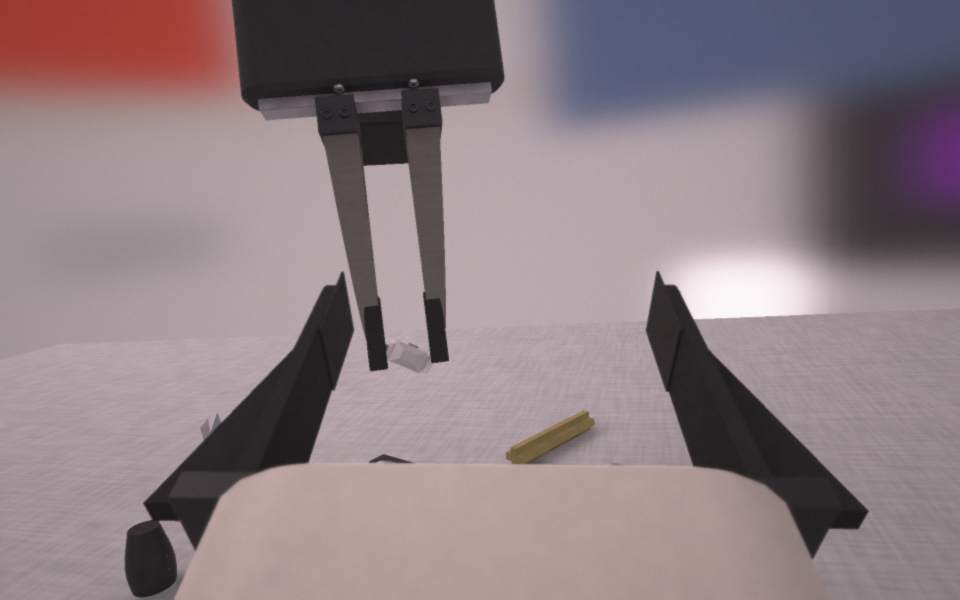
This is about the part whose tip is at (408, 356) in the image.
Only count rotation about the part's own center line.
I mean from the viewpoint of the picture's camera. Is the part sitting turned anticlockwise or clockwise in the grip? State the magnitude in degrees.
Clockwise, 29.7°
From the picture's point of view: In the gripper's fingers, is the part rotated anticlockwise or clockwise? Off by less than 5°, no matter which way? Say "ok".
Clockwise
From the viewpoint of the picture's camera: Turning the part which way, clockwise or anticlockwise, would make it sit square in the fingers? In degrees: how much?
Anticlockwise, 29.7°
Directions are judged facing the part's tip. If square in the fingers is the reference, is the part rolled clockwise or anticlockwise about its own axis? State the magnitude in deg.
Clockwise, 29.7°
